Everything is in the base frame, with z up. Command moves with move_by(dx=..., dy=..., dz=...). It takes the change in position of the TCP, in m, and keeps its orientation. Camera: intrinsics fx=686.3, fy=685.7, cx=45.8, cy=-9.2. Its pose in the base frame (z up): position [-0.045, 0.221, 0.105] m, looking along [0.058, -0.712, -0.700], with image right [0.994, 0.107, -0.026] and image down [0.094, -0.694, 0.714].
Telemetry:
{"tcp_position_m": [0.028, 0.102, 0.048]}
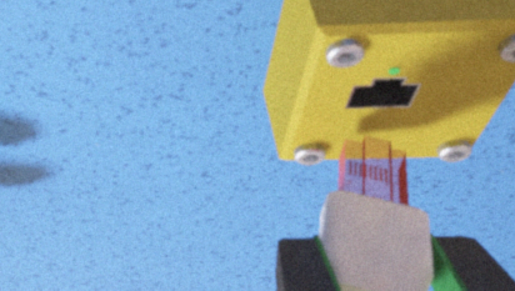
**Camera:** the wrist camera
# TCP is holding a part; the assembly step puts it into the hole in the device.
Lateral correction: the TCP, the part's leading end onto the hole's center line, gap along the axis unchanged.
move_by(dx=-0.002, dy=0.013, dz=0.000)
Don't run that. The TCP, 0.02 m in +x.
move_by(dx=0.020, dy=0.000, dz=0.000)
